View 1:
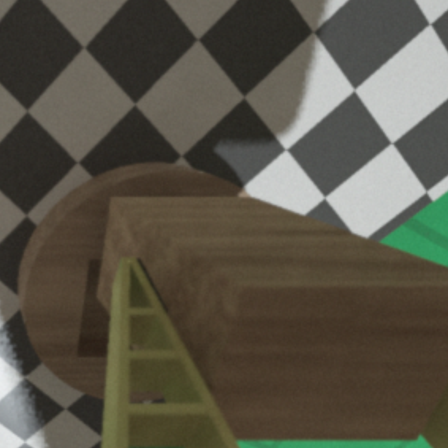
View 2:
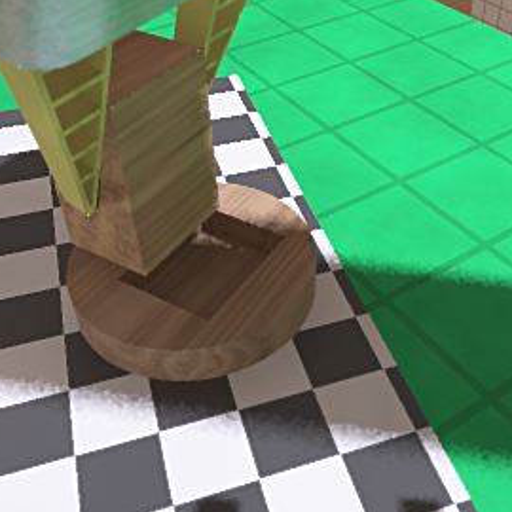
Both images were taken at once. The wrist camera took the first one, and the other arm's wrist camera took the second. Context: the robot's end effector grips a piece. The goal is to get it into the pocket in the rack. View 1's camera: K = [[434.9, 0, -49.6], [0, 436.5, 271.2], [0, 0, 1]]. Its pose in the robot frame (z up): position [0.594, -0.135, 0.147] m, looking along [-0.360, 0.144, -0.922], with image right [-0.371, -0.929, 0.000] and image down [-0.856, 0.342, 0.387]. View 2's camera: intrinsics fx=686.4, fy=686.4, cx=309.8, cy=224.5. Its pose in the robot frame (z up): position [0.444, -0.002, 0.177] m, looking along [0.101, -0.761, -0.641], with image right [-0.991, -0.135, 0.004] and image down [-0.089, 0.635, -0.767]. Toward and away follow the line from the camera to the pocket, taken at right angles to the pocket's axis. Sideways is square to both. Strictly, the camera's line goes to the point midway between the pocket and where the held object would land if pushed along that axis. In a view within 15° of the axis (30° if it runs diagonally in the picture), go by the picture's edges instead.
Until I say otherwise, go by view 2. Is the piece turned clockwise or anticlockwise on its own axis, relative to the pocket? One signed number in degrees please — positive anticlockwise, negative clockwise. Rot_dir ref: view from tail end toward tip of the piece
0
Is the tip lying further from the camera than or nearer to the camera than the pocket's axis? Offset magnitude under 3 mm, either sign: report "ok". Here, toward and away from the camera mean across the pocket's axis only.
Further
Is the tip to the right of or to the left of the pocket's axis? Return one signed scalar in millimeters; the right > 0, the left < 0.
-17.6
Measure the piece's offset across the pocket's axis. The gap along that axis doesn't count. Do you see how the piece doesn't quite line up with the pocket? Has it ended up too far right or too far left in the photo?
It's ended up too far left.
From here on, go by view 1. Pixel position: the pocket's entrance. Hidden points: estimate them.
[151, 310]
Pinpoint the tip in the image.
[170, 248]
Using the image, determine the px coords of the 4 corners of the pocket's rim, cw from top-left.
[89, 259], [233, 259], [207, 357], [76, 357]
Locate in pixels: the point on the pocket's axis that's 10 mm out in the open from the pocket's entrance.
[164, 325]
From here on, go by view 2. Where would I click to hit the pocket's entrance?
[204, 257]
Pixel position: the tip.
[148, 225]
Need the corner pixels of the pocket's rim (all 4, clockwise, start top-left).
[117, 279], [201, 204], [285, 236], [208, 321]
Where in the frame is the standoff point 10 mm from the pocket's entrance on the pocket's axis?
[202, 235]
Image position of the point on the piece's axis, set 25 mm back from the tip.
[137, 167]
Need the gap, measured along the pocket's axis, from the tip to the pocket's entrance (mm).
4.8
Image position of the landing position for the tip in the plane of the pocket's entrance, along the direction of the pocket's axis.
[150, 235]
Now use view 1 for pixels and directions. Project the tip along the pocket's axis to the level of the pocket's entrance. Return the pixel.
[163, 243]
